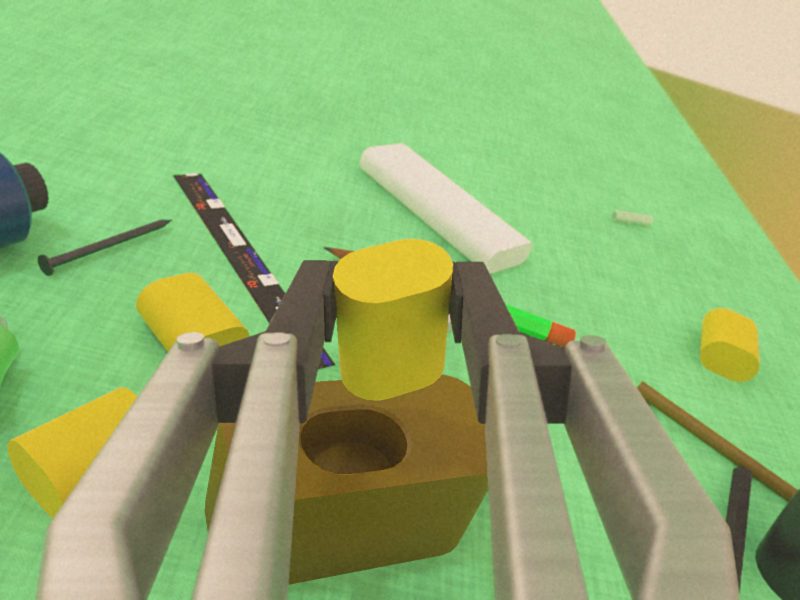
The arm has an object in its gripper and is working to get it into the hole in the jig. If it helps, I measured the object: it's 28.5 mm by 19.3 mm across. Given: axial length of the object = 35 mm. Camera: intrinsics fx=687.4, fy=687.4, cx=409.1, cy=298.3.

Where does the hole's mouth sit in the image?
x=355, y=437
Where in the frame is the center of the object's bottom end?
x=392, y=366
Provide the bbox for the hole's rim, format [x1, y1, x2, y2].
[301, 407, 407, 471]
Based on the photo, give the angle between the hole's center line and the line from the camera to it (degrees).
42
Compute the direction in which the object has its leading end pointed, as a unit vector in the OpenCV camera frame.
[-0.02, 0.72, 0.69]
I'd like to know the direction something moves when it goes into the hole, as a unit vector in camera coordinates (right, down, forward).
[-0.27, 0.77, 0.58]
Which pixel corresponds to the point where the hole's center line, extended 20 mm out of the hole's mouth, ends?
x=372, y=389
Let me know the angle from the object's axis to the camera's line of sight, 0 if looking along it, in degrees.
41
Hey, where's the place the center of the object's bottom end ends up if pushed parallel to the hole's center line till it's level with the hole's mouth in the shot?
x=369, y=431
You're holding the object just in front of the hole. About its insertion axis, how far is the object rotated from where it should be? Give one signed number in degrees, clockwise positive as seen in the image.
-3°
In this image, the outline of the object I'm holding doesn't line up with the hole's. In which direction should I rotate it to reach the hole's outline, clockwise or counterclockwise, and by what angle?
Clockwise, 3°.
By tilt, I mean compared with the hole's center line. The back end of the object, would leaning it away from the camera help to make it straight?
Yes
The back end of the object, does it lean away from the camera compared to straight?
No
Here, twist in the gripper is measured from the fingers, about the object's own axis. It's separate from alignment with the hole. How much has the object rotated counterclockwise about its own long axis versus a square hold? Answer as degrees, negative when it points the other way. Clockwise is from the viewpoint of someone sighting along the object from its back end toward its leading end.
22
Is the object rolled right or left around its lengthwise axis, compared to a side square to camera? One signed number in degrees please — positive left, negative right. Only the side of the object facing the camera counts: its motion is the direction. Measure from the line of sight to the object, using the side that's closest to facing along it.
-22
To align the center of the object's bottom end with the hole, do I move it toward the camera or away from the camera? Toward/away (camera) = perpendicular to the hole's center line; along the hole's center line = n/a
Toward
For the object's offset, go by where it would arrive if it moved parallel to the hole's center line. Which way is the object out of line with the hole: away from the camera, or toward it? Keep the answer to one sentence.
It is out of line away from the camera.
